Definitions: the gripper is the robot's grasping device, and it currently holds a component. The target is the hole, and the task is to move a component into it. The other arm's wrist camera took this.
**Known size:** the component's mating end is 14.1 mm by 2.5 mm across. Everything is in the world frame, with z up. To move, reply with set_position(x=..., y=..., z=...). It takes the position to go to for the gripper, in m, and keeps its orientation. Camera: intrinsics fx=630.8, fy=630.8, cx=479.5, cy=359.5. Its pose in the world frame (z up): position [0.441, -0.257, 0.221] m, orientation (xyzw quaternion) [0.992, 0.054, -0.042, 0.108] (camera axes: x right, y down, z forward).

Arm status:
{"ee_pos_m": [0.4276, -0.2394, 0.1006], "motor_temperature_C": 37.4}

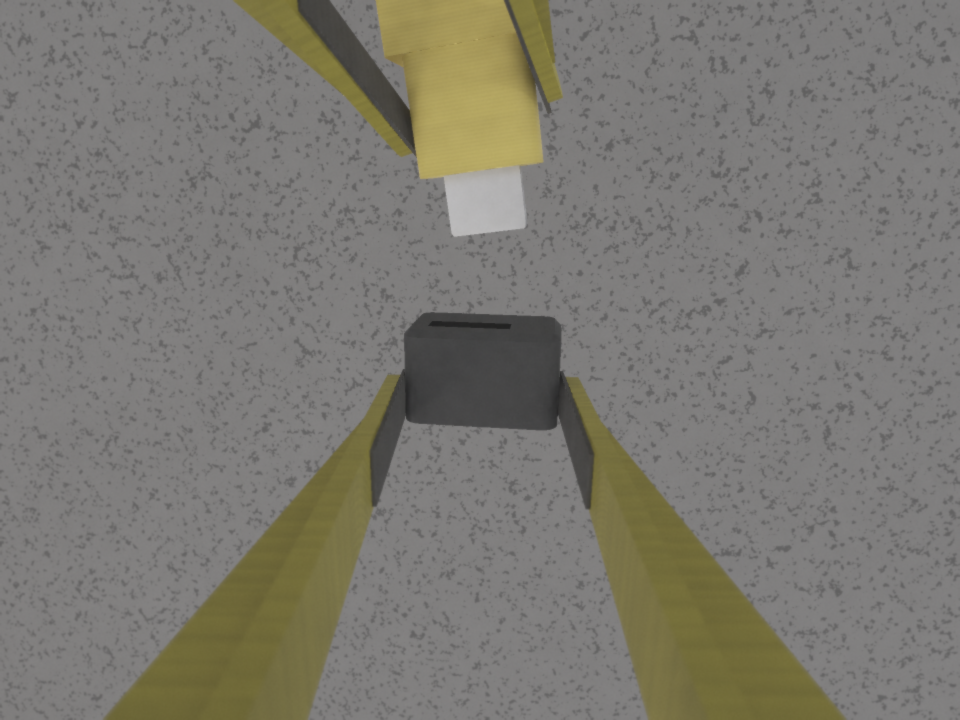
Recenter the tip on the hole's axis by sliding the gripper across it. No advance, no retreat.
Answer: set_position(x=0.4240, y=-0.2397, z=0.1003)
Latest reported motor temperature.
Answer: 37.4 C
